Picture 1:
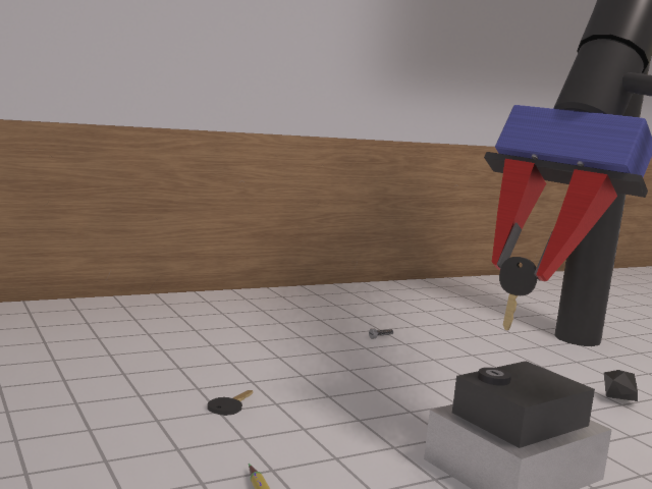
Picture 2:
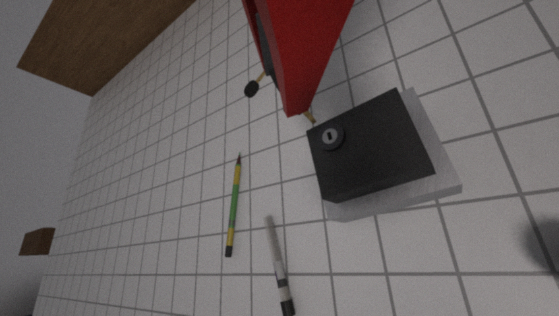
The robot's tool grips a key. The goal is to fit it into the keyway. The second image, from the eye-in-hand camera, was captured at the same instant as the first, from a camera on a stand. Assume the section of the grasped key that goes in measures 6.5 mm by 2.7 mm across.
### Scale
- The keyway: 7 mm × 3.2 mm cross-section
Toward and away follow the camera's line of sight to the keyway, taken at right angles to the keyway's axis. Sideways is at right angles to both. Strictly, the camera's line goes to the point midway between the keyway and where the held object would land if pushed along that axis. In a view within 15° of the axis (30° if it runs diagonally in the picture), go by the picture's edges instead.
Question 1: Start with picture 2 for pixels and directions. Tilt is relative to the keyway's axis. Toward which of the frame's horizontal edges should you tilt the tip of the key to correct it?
Toward the top edge
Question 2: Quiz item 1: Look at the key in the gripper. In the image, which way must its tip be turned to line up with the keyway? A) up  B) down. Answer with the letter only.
A
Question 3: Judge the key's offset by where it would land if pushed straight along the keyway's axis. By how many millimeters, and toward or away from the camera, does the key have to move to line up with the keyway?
4.1 mm away from the camera.
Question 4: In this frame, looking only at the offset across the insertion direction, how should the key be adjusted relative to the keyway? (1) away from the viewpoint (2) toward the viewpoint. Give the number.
1
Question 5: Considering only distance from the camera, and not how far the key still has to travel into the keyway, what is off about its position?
It is too close to the camera
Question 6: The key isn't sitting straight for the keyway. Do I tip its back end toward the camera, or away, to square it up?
Away
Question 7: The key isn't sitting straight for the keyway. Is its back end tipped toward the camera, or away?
Toward
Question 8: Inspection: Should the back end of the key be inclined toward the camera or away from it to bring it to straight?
The back end should be inclined 3.2° away from the camera.
